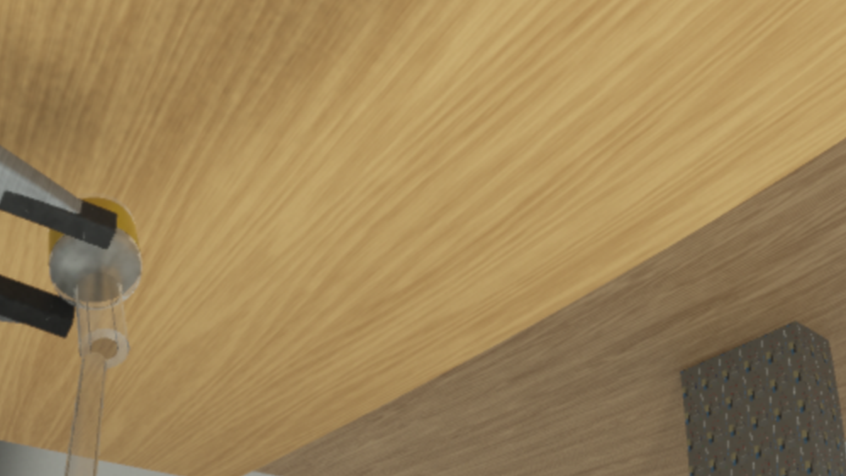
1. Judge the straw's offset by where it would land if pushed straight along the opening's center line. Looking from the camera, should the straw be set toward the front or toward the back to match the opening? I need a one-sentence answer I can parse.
It should be set toward the front.
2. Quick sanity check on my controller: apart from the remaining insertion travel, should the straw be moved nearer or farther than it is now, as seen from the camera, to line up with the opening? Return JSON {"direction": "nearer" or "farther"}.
{"direction": "nearer"}
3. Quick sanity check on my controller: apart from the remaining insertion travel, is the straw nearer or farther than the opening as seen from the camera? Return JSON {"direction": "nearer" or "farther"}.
{"direction": "farther"}
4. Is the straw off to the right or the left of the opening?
It's off to the left.
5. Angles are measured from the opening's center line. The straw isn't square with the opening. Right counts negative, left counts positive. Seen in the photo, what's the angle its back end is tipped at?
6°
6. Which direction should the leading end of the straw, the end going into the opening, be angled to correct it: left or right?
left
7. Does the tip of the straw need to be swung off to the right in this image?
No.
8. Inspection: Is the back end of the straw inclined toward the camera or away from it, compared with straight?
The back end is inclined 11° toward the camera.
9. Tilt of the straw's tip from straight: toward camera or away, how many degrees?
Away, 11°
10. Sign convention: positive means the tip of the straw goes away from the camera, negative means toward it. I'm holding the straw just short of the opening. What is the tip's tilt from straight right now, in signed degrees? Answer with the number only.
11
